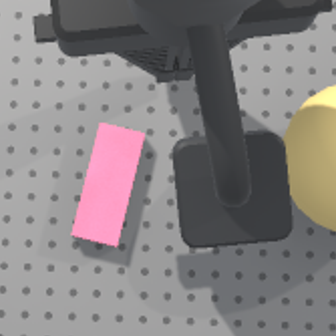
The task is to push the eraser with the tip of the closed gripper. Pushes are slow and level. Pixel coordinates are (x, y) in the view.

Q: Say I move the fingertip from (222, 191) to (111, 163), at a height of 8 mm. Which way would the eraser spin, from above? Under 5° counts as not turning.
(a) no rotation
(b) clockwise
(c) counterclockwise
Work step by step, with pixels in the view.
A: In the view, it goes mostly left.
The center of mass is at (108, 185).
The push's line passes above the center of mass.
Pushing left, above the center of mass, turns it counterclockwise.
Answer: c
